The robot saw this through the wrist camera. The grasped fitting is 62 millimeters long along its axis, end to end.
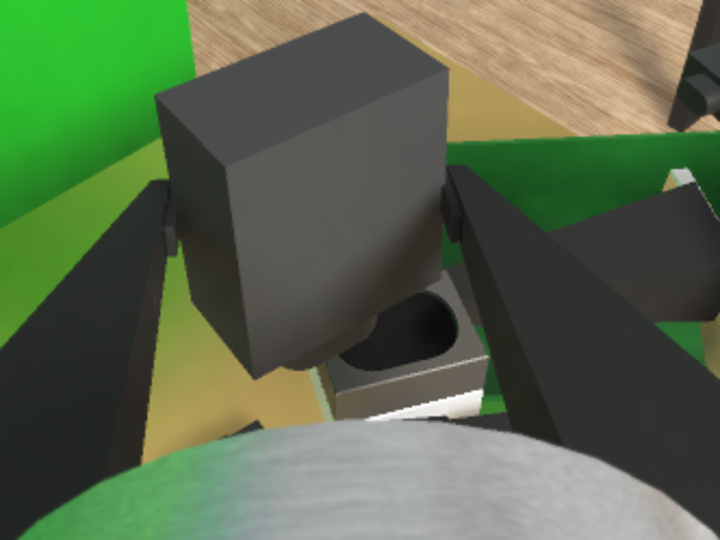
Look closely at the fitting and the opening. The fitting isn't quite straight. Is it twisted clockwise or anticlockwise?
anticlockwise

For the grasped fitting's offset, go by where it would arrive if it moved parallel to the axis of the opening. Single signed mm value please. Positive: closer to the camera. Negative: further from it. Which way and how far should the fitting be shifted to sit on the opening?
-15

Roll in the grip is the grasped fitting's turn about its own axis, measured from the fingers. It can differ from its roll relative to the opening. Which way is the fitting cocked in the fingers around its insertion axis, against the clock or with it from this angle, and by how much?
Against the clock, 31°

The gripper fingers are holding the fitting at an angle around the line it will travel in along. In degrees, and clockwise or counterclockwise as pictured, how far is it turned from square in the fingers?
31 degrees, counterclockwise

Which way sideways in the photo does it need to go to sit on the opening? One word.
right

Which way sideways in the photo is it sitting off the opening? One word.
left

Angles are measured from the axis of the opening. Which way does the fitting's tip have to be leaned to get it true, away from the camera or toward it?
Away

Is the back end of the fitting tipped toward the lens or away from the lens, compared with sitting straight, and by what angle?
Away from the lens, 6°

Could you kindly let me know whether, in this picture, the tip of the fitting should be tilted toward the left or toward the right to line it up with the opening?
The tip should be tilted toward the left.

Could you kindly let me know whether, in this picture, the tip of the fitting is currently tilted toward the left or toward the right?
The tip is tilted toward the right.
